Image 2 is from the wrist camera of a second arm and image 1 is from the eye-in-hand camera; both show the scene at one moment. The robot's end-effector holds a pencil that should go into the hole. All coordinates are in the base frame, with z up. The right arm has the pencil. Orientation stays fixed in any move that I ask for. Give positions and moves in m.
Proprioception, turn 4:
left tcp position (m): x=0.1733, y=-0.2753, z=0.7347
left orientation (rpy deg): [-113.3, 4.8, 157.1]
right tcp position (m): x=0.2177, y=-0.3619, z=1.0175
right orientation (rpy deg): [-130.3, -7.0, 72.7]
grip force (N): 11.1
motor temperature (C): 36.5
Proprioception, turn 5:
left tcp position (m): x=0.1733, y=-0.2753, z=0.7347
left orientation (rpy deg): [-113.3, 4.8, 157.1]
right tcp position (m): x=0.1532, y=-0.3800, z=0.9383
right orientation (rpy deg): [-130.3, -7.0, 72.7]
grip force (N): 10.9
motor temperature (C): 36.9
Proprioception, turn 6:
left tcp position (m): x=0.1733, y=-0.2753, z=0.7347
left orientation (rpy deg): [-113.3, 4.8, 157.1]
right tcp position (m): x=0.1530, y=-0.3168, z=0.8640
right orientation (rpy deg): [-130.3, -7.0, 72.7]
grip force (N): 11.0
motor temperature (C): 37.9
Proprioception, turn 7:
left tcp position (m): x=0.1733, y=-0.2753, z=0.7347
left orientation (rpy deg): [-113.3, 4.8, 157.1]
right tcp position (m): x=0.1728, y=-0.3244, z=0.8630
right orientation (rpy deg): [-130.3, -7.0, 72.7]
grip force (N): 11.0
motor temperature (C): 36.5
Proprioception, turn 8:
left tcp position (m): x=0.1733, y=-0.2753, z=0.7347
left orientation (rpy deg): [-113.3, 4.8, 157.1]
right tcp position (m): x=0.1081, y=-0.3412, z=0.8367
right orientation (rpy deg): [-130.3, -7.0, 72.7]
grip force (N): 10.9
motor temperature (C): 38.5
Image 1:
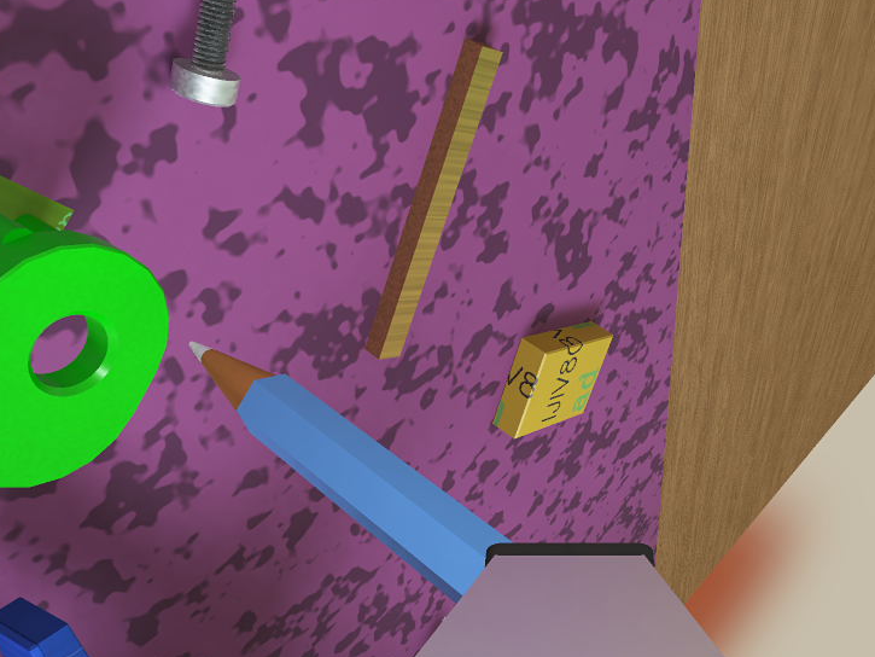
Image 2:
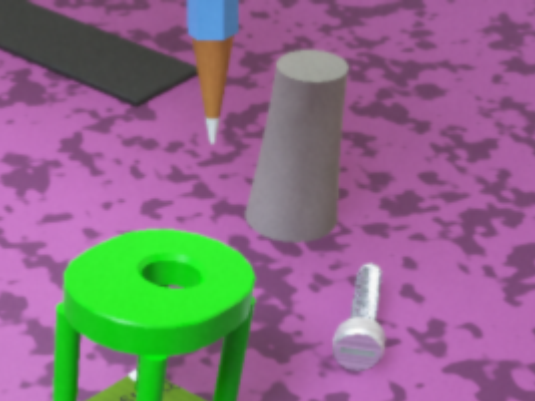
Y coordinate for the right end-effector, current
-0.3412 m

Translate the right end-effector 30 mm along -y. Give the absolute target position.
x=0.1081, y=-0.3712, z=0.8367

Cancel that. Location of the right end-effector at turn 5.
x=0.1532, y=-0.3800, z=0.9383
